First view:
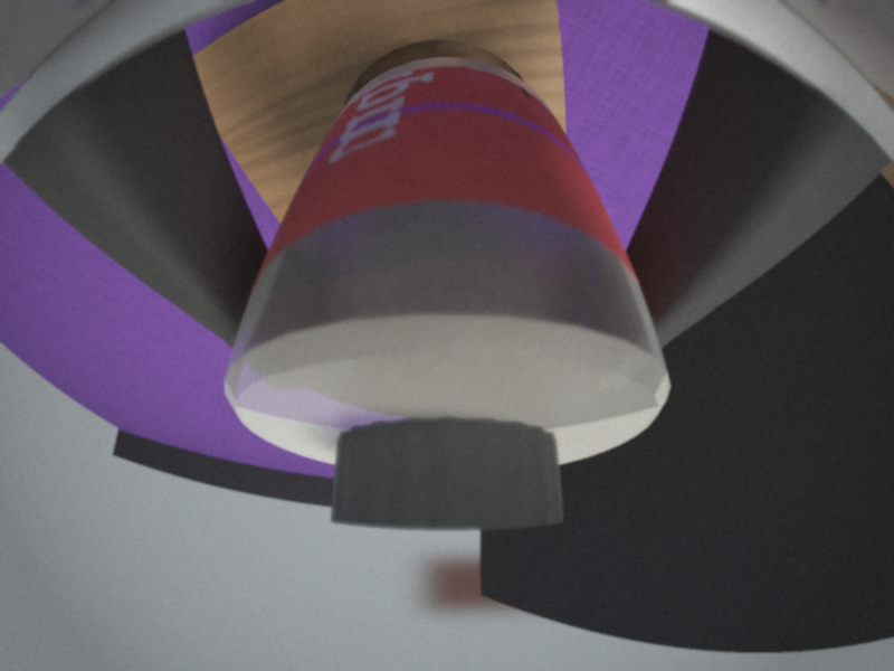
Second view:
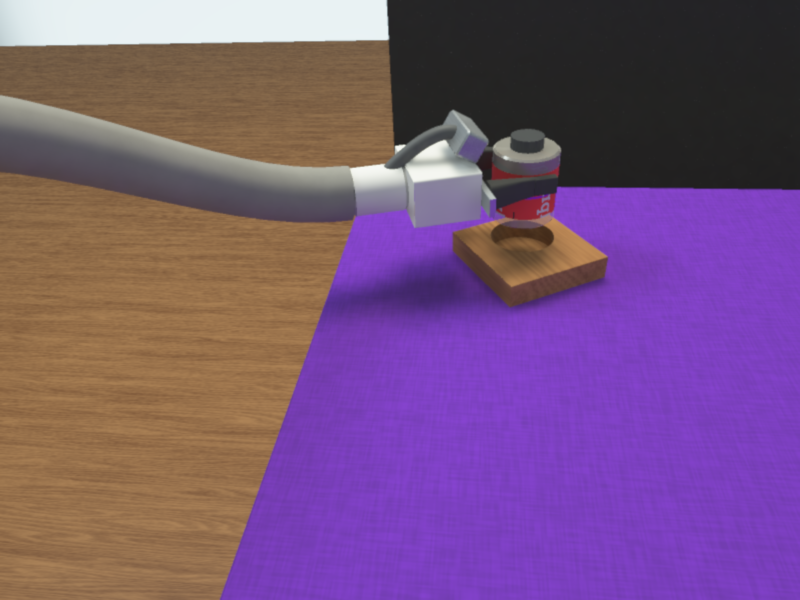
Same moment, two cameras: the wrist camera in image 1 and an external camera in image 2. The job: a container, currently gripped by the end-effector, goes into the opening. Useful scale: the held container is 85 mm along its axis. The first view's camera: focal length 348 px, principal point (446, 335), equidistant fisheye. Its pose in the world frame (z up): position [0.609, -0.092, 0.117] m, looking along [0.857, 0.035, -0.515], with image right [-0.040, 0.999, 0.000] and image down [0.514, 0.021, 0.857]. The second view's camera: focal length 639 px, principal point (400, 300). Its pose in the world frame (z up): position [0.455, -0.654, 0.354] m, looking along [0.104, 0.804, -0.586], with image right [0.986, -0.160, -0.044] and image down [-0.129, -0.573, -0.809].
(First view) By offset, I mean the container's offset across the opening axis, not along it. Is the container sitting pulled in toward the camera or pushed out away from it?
Pulled in toward the camera, 1.4 mm.
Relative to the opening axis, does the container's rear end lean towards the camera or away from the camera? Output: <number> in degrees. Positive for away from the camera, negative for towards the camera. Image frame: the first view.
0
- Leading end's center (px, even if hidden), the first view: (446, 167)
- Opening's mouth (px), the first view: (439, 134)
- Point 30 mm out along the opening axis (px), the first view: (437, 182)
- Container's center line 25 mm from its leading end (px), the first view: (446, 225)
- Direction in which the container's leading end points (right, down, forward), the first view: [0.00, -0.86, 0.51]
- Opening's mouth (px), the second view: (522, 235)
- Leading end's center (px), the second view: (521, 214)
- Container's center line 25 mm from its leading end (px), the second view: (523, 192)
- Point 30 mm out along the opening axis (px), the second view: (524, 210)
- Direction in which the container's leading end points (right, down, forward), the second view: [0.04, 0.81, 0.59]
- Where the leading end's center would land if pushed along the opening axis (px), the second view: (520, 234)
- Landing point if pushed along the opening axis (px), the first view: (446, 131)
